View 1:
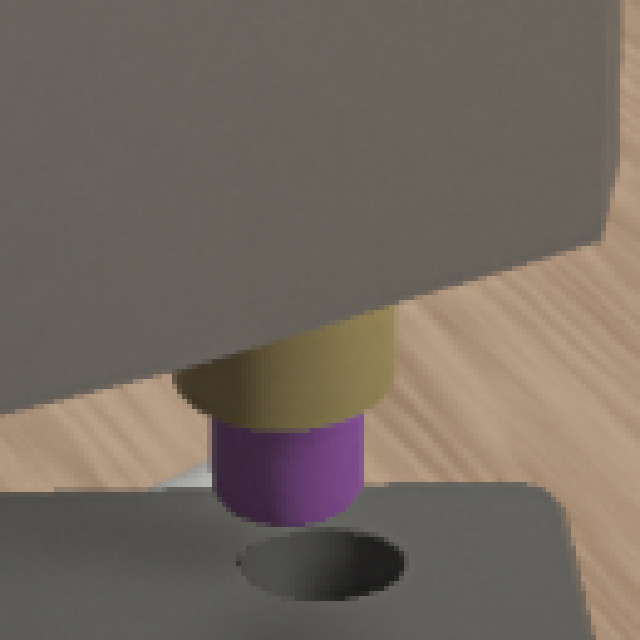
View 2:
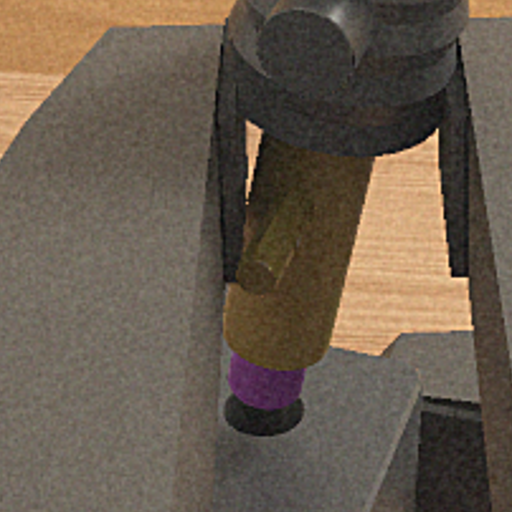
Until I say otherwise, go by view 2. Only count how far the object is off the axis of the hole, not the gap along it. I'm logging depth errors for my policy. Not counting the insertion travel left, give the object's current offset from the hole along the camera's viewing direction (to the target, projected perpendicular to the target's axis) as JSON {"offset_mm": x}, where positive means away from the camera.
{"offset_mm": -1.2}
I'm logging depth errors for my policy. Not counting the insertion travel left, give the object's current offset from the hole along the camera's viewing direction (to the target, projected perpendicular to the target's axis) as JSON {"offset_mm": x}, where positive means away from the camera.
{"offset_mm": -1.2}
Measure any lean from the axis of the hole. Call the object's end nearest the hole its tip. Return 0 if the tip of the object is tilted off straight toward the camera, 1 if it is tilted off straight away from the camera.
1
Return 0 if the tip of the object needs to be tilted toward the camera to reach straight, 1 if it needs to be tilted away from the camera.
0
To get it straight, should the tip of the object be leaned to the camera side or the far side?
Lean it 4° to the camera side.
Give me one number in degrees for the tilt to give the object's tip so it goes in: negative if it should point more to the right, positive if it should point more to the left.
-9°
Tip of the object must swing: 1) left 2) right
2
